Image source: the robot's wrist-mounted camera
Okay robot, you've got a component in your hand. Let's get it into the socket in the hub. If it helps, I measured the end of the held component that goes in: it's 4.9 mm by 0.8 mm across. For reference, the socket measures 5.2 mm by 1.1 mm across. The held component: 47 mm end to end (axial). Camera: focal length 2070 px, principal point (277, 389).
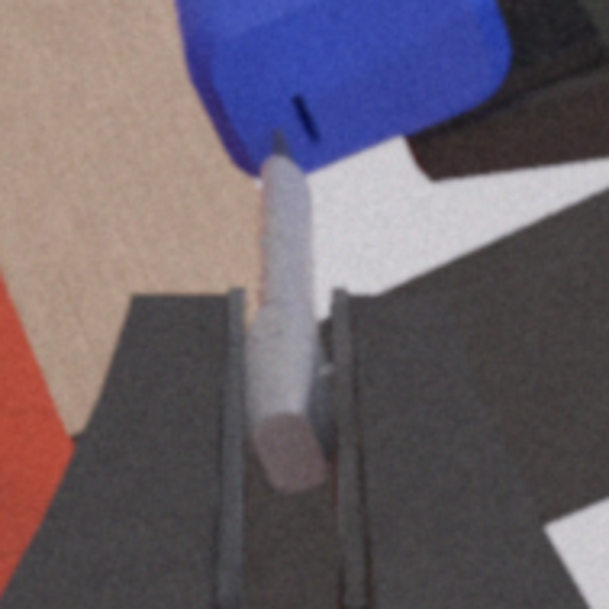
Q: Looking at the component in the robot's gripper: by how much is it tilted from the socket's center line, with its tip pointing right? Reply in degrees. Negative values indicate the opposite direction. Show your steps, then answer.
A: Tip at (286, 151)
30 mm back along its center line: (288, 323)
If it were straight, that would be at (333, 345)
The difference has a component of 38.6 px left
At about 13.4 px/mm, that's 38.6 / 13.4 = 2.9 mm
Its rear end leans asin(2.9 / 30) = 6° that way, so its tip points right
So: 6
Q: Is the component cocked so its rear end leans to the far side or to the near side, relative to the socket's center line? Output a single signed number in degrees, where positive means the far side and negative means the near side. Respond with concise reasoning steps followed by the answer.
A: If it were straight, the component would be seen about 30° from end-on
It's seen about 25° from end-on
Its rear end leans 30 - 25 = 5° to the near side, so its tip points to the far side
So: -5
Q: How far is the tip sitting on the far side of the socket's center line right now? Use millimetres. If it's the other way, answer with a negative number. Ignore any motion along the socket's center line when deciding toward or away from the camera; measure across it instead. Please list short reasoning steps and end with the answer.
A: Tip at (286, 151), socket at (305, 119)
Gap along the axis ≈ 3.4 mm
Pushed straight in, it lands at (281, 133)
Its miss has a component of 7.3 px to the far side
Scale that way ≈ 10.02 px/mm
Offset = 7.3 / 10.02 = 0.7 mm
So: 0.7
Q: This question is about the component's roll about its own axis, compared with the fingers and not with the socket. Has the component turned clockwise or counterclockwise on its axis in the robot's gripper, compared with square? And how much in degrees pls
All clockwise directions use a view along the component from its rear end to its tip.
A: 20° counterclockwise
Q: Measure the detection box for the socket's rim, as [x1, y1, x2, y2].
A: [289, 93, 322, 145]
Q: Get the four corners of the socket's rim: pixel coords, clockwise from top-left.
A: (289, 97), (300, 93), (322, 140), (311, 145)
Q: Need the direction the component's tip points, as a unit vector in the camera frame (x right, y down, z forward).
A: [0.00, -0.52, 0.85]
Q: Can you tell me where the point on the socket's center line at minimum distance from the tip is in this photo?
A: (310, 137)
